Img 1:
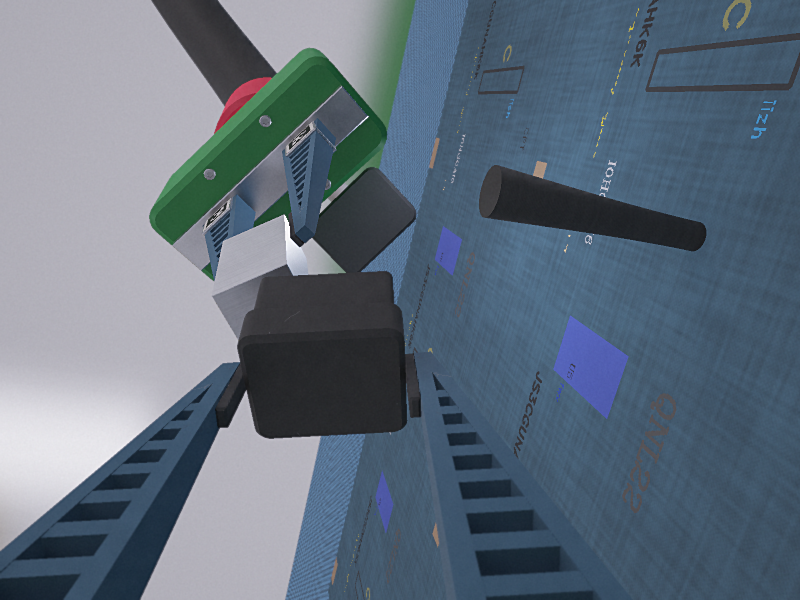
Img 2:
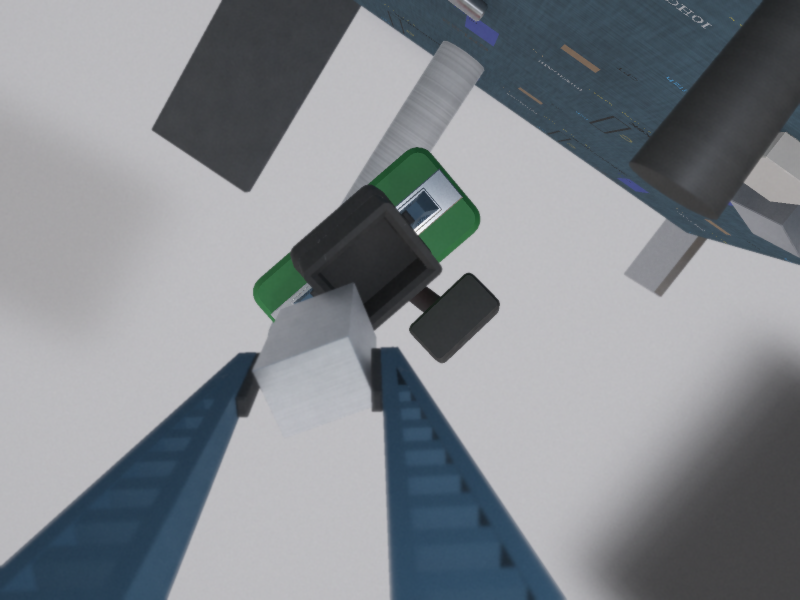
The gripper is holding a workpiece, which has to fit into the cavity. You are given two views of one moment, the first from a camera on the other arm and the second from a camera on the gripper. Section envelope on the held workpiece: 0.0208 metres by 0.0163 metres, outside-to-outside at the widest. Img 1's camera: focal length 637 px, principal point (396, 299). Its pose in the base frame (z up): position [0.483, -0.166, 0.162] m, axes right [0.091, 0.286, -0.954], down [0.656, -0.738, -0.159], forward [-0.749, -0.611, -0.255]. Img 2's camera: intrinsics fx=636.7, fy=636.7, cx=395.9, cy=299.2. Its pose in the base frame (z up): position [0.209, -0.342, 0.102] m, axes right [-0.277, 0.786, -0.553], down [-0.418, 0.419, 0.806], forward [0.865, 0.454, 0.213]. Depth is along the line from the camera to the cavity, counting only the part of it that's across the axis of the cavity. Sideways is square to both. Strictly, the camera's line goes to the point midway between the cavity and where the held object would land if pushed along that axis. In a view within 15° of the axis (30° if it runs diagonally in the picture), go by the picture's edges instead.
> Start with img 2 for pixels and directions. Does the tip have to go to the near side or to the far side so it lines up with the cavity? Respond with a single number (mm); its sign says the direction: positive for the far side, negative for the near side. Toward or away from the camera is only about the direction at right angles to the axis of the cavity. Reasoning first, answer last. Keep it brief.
Img 2: tip at (328, 323), cavity at (374, 272)
Img 1: tip at (263, 306), cavity at (331, 319)
Let g be the gap along the axis, d the offset away from img 2's camera, and s the offset to the right in img 2
s ≈ -17.6 mm
In img 2 it looks 3.1 mm out along the axis: 0.34 g + 0.93 d + 0.14 s = 3.1
In img 1 it looks 2.4 mm out along the axis: 0.59 g + 0.76 d + 0.28 s = 2.4
Solving: g = 8.9 mm, d = 2.7 mm
Answer: -2.7

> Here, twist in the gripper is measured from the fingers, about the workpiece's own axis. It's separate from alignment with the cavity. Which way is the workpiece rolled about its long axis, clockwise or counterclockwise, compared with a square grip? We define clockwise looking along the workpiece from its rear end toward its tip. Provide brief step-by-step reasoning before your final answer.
Across its tip, its midline runs from (292, 336) to (365, 309)
Square in the fingers, that would run from (289, 324) to (367, 321)
So it's rolled about 19° counterclockwise
Answer: Counterclockwise

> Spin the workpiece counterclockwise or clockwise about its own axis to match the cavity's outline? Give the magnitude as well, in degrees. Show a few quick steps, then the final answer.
Across its tip, its midline runs from (292, 336) to (365, 309)
Matched to the cavity, that would run from (299, 346) to (358, 299)
So it's rolled about 18° clockwise
Answer: Counterclockwise, 18°

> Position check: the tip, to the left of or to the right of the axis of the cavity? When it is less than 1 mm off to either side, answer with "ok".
Left

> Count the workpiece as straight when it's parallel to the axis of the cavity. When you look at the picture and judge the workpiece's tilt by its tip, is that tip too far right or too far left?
The tip is too far right.

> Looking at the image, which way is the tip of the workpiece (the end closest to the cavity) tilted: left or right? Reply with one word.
right

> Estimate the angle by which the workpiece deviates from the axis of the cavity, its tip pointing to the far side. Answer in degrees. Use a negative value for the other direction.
7
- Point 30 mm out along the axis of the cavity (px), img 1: (335, 257)
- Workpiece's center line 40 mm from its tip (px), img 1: (265, 251)
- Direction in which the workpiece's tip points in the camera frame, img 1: [0.17, 0.42, -0.89]
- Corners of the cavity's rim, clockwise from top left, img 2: (318, 276), (386, 217), (429, 269), (363, 325)
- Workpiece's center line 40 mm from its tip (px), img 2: (316, 385)
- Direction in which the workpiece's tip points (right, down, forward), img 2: [-0.04, -0.28, 0.96]
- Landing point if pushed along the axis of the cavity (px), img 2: (324, 312)
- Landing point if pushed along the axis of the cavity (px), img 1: (259, 326)
